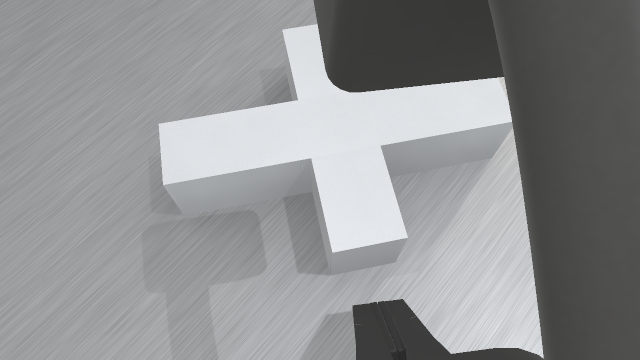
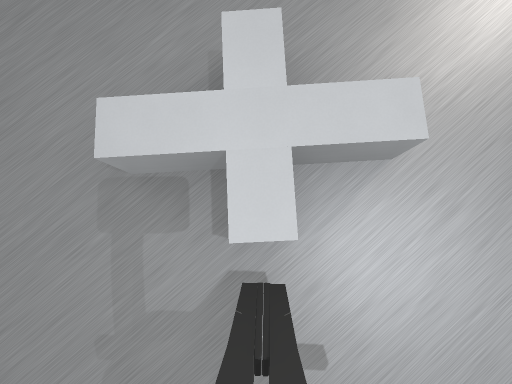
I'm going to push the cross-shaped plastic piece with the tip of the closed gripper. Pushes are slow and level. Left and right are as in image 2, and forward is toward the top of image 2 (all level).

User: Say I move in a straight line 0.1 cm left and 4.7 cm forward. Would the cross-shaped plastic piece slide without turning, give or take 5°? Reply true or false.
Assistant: true
